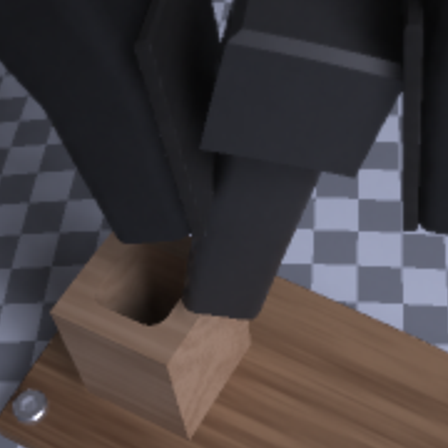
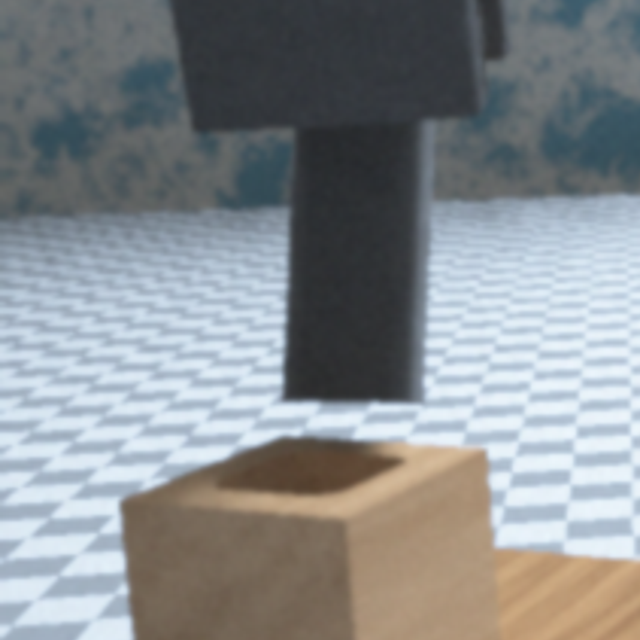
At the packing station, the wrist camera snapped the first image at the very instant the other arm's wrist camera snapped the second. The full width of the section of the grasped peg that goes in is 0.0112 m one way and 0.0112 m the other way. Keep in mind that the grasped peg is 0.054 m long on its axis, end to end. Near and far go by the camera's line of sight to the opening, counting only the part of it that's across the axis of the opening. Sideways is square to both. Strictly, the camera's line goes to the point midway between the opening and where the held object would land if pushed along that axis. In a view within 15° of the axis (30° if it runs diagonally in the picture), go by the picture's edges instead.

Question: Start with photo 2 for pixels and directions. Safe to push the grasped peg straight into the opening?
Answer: Not yet. Tilt the grasped peg's rear end 6.5 degrees left and 12.9 degrees toward the camera, pivoting on its lower end. Roll it 25.3 degrees clockwise, as seen from its rear end. Move the grasped peg 0.39 cm left and 1.16 cm toward the camera. Then push it straight in.
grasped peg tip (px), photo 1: (224, 282)
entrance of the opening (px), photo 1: (145, 283)
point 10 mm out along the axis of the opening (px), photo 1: (134, 241)
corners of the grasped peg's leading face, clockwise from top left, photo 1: (190, 243), (266, 255), (259, 322), (180, 311)
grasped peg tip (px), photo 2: (354, 403)
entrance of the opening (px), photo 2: (311, 472)
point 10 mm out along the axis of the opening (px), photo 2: (302, 354)
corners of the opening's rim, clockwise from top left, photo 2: (197, 488), (293, 448), (419, 457), (331, 498)
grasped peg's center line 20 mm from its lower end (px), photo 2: (363, 181)
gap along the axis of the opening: 0.29 cm
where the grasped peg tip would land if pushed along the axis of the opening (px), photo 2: (357, 435)
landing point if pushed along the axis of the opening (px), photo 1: (225, 293)
